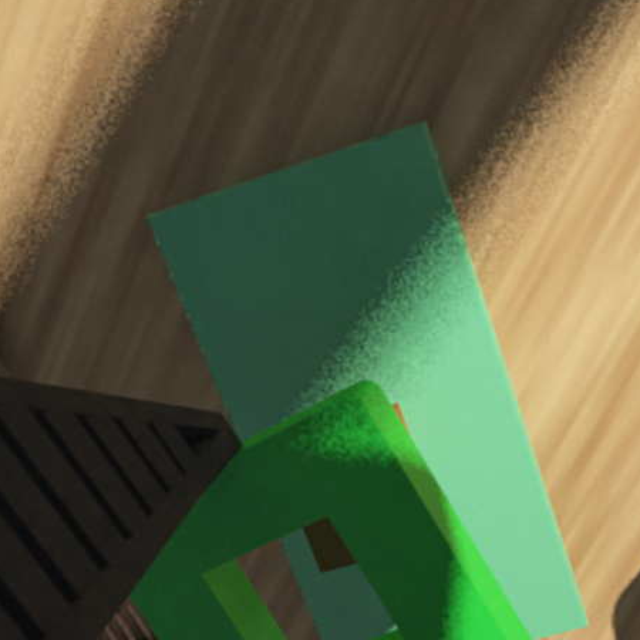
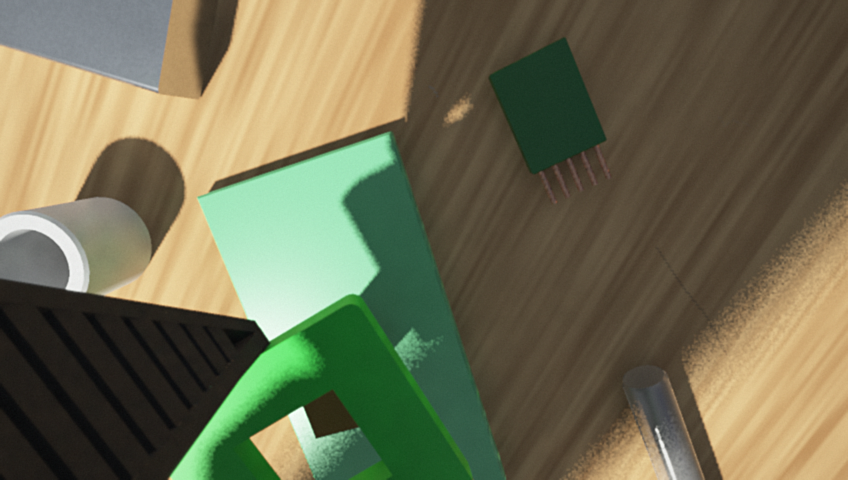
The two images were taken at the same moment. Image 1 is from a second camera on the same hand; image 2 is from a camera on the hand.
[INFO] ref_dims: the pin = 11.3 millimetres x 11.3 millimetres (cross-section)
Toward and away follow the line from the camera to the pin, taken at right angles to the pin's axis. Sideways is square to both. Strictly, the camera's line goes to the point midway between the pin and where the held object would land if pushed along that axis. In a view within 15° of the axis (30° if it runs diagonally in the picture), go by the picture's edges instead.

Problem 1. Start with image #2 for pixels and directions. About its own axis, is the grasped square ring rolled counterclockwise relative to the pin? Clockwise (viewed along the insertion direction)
Yes
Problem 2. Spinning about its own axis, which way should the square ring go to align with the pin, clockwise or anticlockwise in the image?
It should go clockwise.
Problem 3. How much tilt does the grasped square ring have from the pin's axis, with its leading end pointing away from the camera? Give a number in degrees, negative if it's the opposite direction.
+5
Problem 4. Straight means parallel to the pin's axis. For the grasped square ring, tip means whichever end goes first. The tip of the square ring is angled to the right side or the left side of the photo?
It is angled to the left side.
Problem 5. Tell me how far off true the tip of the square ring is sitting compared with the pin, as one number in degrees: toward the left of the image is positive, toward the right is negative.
7°
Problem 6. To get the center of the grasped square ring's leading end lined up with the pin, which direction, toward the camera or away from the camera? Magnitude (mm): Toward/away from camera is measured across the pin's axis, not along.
0.5 mm away
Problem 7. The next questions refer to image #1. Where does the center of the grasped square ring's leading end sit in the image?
(323, 581)
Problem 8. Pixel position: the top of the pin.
(344, 528)
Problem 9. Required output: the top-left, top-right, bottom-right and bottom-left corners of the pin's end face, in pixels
(292, 503), (369, 481), (396, 553), (320, 573)
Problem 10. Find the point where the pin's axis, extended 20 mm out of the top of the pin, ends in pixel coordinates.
(307, 625)
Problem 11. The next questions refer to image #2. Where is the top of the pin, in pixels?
(332, 407)
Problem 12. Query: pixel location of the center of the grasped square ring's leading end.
(318, 441)
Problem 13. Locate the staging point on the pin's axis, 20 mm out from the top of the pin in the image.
(303, 477)
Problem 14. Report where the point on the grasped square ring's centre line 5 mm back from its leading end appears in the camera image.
(315, 459)
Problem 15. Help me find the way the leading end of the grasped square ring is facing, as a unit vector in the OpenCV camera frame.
[-0.10, -0.19, 0.98]
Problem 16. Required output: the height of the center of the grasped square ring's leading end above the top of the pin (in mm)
11.4
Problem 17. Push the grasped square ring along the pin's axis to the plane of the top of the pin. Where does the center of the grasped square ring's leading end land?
(333, 405)
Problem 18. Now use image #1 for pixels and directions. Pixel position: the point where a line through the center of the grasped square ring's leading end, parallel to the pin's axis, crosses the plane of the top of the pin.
(343, 530)
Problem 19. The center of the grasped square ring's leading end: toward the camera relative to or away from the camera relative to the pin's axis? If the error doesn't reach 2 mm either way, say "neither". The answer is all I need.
neither
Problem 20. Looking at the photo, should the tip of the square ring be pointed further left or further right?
It should be pointed further left.
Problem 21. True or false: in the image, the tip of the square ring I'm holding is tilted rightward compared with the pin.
True
